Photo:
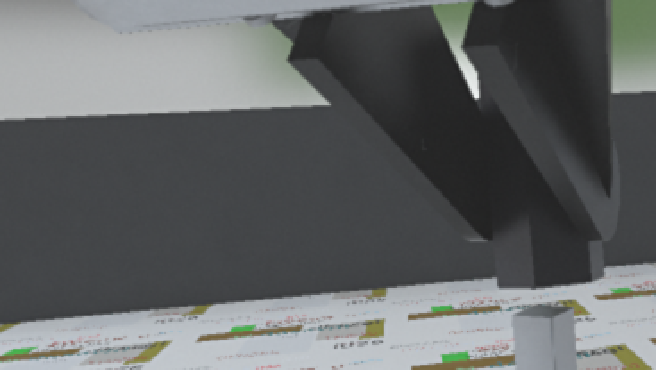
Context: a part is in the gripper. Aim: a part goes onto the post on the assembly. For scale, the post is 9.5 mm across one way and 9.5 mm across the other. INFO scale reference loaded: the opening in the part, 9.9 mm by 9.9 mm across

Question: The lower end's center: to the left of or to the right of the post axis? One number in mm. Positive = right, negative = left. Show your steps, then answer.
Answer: Lower end at (552, 283), post at (542, 311)
Gap along the axis ≈ 4.9 mm
Pushed straight on, it lands at (553, 306)
Its miss has a component of 11.3 px right
Scale that way ≈ 4.93 px/mm
Offset = 11.3 / 4.93 = 2.3 mm
Answer: +2.3
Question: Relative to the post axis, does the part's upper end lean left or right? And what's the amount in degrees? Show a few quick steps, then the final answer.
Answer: Lower end at (552, 283)
20 mm back along its center line: (543, 184)
If it were straight, that would be at (545, 184)
The difference has a component of 2.2 px left
At about 5.0 px/mm, that's 2.2 / 5.0 = 0.4 mm
Its upper end leans asin(0.4 / 20) = 1° that way, so its lower end points right
Answer: Left, 1°
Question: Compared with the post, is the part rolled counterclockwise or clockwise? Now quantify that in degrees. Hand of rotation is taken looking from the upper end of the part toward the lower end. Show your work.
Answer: Across its lower end, its midline runs from (507, 285) to (598, 280)
Matched to the post, that would run from (511, 284) to (595, 281)
So it's rolled about 13° counterclockwise
Answer: Counterclockwise, 13°
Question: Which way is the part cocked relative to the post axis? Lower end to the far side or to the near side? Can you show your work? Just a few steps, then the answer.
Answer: If it were straight, the part would be seen about 79° from end-on
It's seen about 85° from end-on
Its upper end leans 85 - 79 = 6° to the far side, so its lower end points to the near side
Answer: Near side
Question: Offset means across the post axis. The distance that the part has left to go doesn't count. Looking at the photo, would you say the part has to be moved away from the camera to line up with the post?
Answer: No
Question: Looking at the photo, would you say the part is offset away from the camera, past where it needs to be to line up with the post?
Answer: Yes
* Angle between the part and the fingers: 56°
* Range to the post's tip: 16.0 cm
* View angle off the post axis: 77°
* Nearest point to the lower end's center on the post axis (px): (541, 287)
